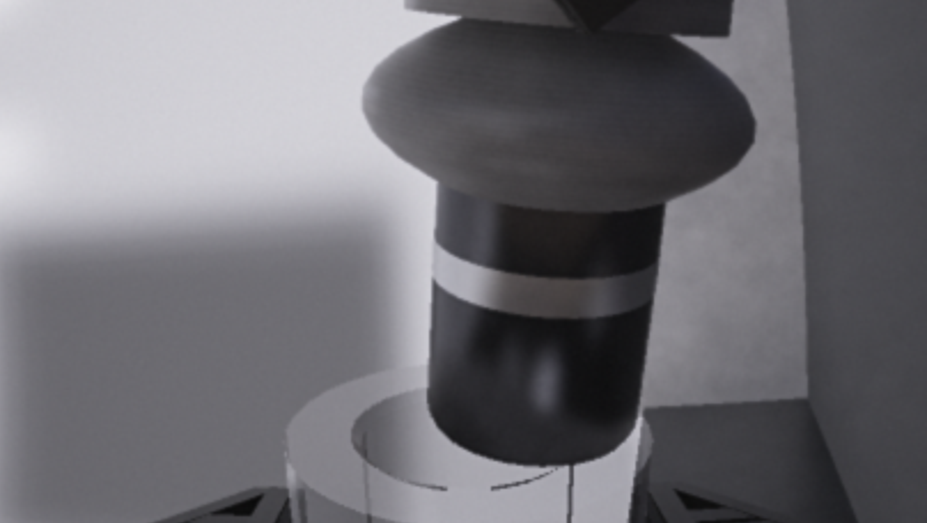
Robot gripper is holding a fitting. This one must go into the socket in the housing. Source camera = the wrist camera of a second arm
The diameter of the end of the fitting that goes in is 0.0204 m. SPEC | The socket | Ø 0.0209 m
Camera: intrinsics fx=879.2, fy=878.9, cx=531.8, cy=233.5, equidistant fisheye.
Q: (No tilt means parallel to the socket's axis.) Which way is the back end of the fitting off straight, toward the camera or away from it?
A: Toward the camera, by 3°.
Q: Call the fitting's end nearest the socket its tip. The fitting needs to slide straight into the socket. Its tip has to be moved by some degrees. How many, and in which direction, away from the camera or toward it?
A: 3 degrees, toward the camera.
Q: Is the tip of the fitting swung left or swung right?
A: It's swung left.
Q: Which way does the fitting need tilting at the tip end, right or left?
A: Right
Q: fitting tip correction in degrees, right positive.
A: 4
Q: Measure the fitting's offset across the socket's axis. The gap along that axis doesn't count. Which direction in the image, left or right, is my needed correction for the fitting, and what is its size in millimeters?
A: Left, 6.2 mm
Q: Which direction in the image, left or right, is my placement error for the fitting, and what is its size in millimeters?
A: Right, 6.2 mm
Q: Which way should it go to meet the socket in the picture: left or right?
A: Left
